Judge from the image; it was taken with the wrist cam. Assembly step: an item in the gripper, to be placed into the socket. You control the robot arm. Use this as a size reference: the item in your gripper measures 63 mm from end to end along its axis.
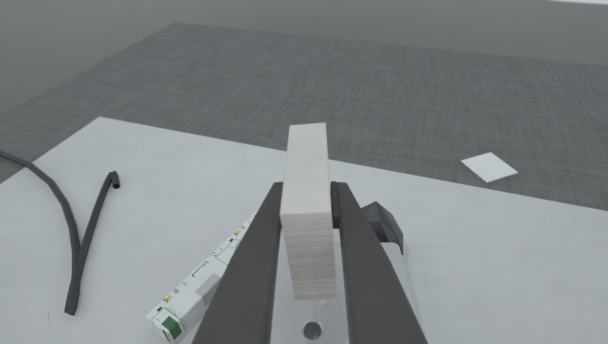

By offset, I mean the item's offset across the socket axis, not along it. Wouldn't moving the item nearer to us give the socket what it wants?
Yes

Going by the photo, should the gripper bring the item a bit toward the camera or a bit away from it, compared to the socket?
A bit toward the camera, 2.2 mm.

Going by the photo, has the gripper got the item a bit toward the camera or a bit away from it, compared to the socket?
A bit away from the camera, 2.2 mm.

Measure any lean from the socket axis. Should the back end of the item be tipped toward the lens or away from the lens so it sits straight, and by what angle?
Toward the lens, 4.1°

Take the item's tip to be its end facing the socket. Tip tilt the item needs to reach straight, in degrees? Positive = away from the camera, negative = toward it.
+4.1°

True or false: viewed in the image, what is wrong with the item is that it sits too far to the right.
True

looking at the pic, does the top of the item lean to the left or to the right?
left
